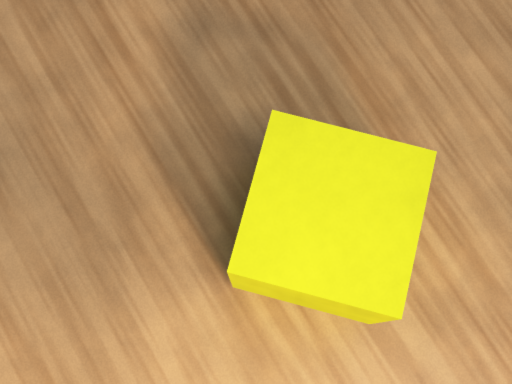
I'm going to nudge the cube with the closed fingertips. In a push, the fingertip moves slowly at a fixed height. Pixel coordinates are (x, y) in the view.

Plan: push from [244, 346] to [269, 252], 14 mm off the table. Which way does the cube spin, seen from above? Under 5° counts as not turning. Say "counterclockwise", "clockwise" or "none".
clockwise
